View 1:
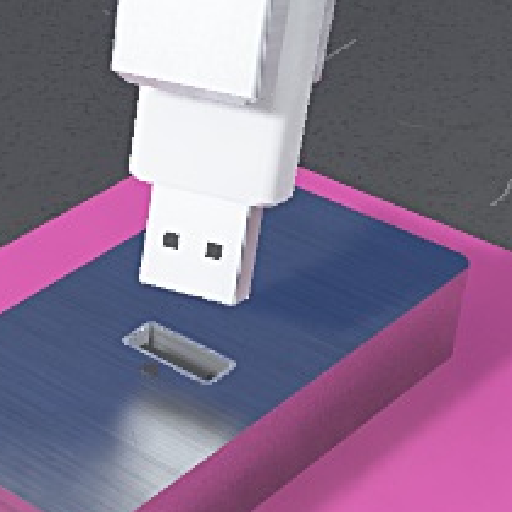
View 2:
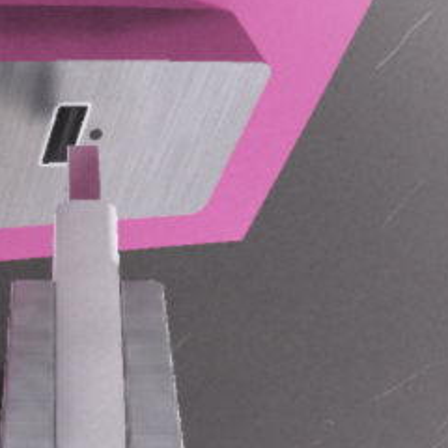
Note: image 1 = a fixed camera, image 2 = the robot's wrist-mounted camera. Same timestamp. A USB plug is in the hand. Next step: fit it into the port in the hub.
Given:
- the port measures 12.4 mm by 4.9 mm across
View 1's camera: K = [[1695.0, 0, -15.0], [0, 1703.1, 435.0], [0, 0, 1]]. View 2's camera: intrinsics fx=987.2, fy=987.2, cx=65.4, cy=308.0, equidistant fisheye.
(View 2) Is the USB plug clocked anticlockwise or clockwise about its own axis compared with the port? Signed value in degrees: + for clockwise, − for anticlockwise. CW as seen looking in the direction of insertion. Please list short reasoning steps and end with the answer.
Across its leading end, its midline runs from x=66, y=170 to x=96, y=171
Matched to the port, that would run from x=66, y=168 to x=96, y=173
So it's rolled about 13° anticlockwise
Answer: -13
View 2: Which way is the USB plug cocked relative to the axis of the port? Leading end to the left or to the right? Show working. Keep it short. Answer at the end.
Leading end at x=81, y=171
30 mm back along its center line: x=85, y=348
If it were straight, that would be at x=151, y=336
The difference has a component of 65.4 px to the left
At about 7.67 px/mm, that's 65.4 / 7.67 = 8.5 mm
Its rear end leans asin(8.5 / 30) = 16° that way, so its leading end points to the right
Answer: right
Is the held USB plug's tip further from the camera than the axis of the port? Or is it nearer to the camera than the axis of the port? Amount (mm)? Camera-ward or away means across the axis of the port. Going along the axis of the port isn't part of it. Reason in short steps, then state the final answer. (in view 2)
View 2: leading end at x=81, y=171, port at x=64, y=134
View 1: leading end at x=193, y=290, port at x=178, y=352
Let g be the gap along the axis, d the offset away from view 2's camera, and s the offset to the right in view 2
s ≈ 0.2 mm
In view 2 it looks 5.9 mm out along the axis: 0.75 g + 0.66 d = 5.9
In view 1 it looks 1.2 mm across the axis (right is positive): -0.99 d - 0.12 s = 1.2
Solving: g = 9.0 mm, d = -1.2 mm
Answer: 1.2 mm nearer
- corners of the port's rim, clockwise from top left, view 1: x=125, y=340, x=151, y=323, x=233, y=364, x=207, y=382
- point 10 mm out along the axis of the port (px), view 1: x=183, y=279
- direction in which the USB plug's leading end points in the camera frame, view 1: [-0.10, 0.92, 0.37]
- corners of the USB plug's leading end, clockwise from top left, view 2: x=67, y=143, x=99, y=144, x=94, y=196, x=64, y=196
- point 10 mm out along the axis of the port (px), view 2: x=84, y=181
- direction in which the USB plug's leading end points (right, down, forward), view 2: [-0.01, -0.85, 0.53]
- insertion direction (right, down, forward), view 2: [-0.30, -0.79, 0.53]
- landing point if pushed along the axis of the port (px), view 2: x=63, y=129
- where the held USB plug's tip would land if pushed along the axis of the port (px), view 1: x=188, y=354
